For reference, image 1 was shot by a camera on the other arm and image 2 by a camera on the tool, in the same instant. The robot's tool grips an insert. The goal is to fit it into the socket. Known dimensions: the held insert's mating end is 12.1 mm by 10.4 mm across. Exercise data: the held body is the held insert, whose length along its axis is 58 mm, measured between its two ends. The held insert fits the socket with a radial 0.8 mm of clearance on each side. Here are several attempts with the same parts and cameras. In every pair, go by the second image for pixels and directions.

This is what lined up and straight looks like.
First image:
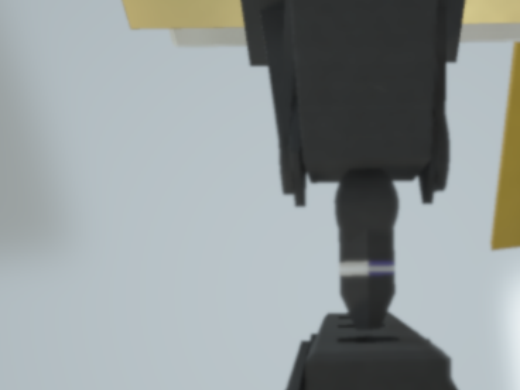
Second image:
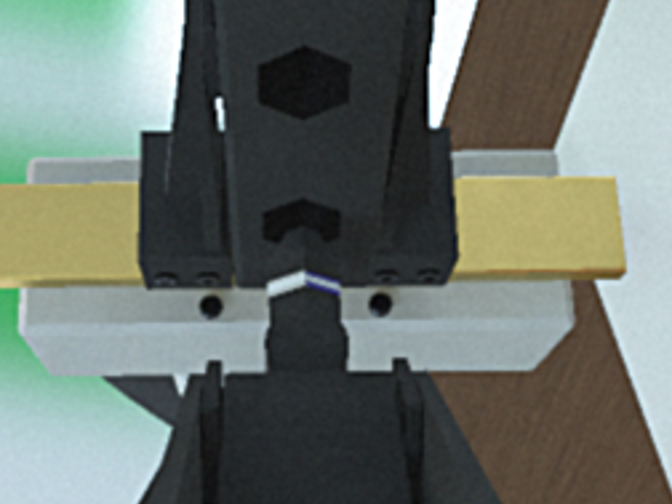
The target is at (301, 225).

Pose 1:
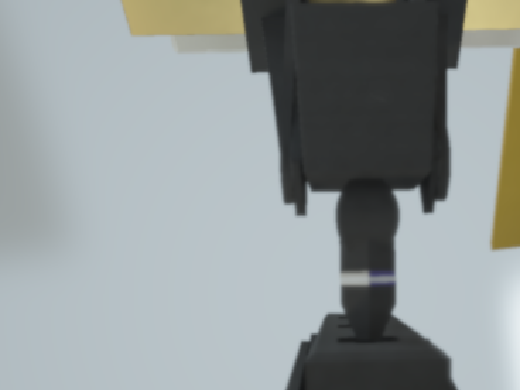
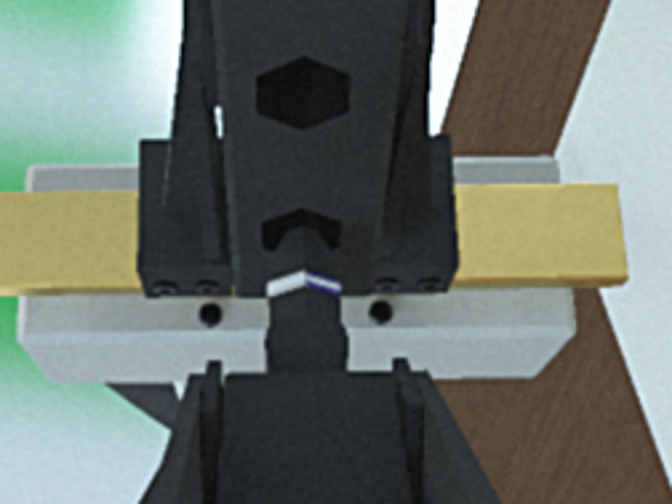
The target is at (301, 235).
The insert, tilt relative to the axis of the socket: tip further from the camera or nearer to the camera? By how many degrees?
0°
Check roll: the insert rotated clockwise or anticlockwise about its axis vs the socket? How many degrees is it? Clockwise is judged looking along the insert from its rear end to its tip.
0°
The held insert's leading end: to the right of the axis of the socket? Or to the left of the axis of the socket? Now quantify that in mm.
0.1 mm right
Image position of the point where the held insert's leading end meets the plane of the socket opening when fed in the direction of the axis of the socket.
(301, 235)

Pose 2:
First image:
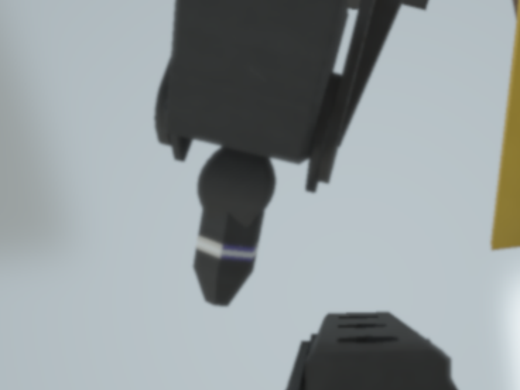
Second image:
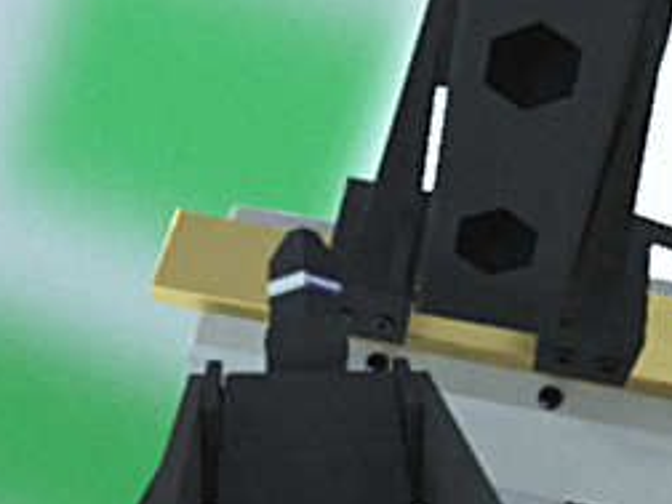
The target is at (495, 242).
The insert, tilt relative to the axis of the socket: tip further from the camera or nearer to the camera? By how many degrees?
13° nearer
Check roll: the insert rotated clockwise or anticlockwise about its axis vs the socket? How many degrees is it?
0°
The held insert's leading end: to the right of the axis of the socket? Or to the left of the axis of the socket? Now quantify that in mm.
29.1 mm left
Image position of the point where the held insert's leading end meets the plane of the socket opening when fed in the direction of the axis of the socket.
(312, 205)

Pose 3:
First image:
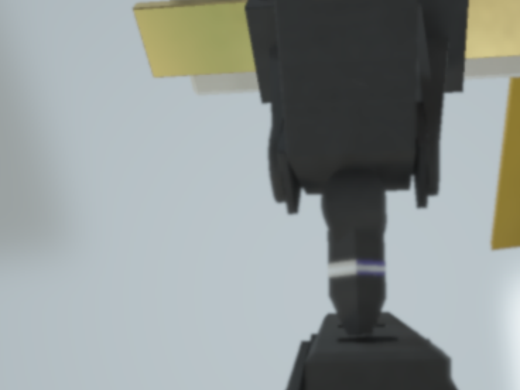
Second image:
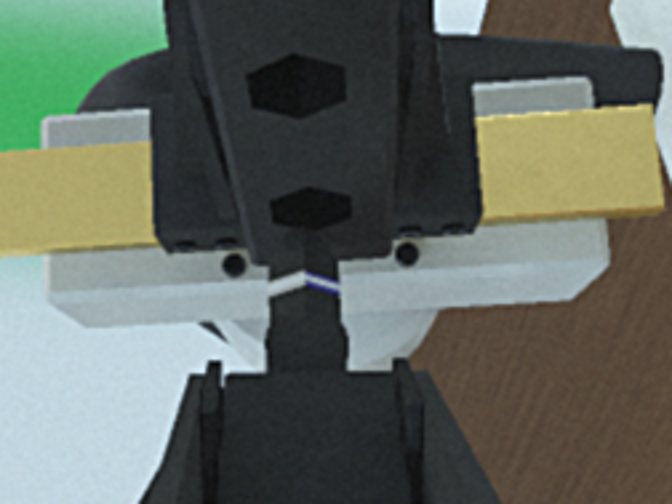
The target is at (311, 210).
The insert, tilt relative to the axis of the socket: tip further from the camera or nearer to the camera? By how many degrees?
8° further
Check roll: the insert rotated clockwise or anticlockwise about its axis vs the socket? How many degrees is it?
4° clockwise
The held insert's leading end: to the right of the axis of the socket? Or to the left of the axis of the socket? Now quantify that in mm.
1.6 mm left
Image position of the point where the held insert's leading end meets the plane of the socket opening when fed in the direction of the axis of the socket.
(301, 227)

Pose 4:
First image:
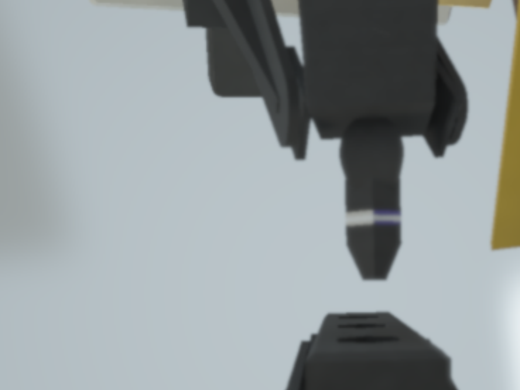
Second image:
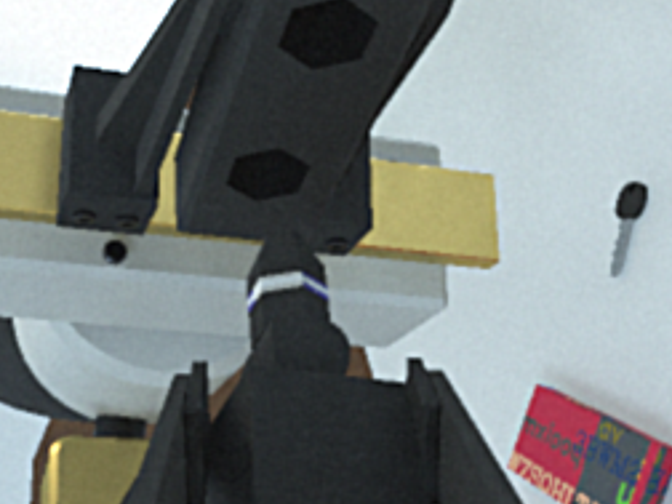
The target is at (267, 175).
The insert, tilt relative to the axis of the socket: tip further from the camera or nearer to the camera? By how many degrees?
0°
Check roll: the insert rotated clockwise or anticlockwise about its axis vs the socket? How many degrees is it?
4° clockwise
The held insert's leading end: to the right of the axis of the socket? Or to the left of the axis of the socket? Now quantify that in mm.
1.5 mm right
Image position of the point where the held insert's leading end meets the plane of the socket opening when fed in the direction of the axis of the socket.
(277, 176)
